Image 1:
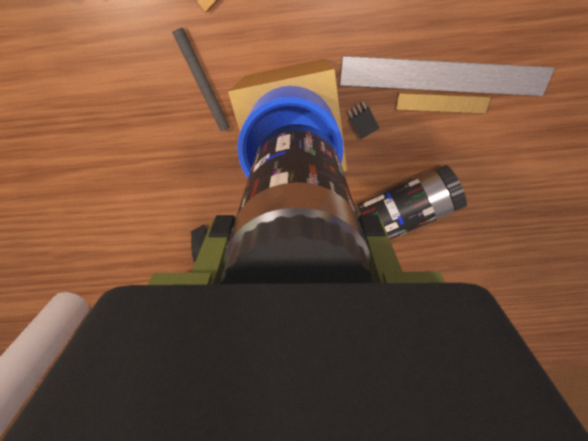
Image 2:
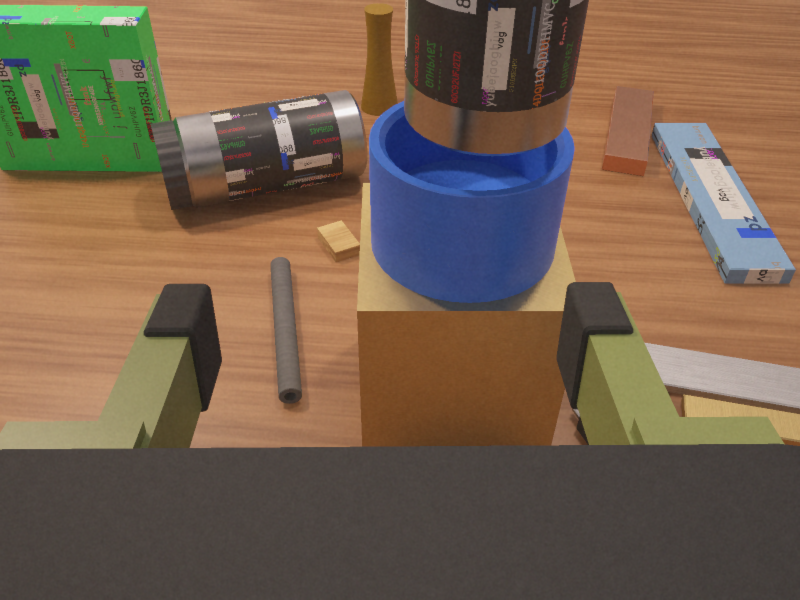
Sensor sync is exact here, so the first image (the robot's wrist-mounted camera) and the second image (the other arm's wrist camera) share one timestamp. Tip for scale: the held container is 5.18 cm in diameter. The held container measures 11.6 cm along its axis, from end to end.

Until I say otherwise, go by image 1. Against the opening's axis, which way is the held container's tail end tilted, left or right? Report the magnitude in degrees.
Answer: 0°
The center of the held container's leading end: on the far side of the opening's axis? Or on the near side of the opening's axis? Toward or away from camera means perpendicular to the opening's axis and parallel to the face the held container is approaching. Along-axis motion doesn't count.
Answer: Far side
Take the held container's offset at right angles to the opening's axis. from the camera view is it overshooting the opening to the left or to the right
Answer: to the right
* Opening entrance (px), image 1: (290, 153)
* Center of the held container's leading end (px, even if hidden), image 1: (296, 165)
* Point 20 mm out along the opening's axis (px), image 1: (290, 164)
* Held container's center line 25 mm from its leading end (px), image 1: (297, 181)
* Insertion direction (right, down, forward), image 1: [-0.01, -0.52, 0.85]
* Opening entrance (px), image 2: (471, 137)
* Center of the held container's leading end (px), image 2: (484, 116)
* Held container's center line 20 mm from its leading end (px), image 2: (490, 56)
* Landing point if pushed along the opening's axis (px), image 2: (482, 145)
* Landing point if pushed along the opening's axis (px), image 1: (296, 159)
